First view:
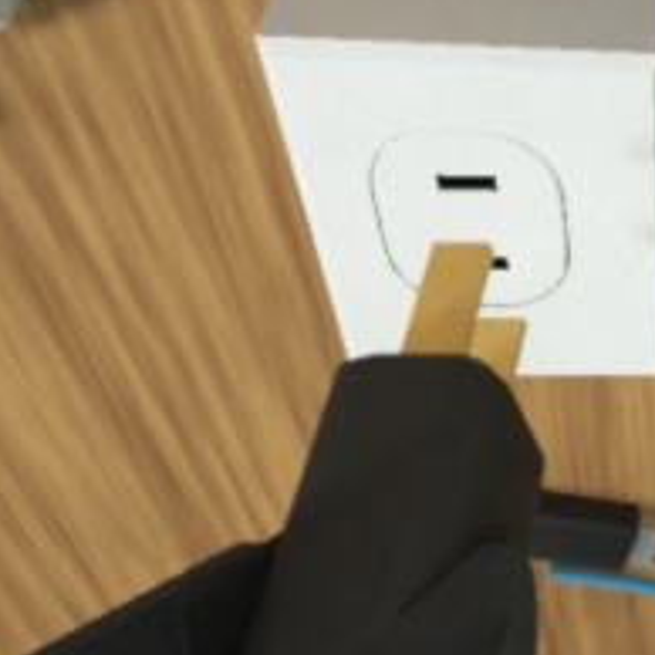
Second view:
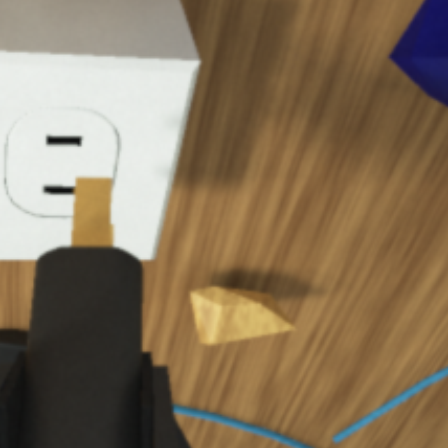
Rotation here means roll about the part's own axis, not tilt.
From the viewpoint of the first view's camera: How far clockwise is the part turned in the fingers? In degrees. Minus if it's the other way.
0
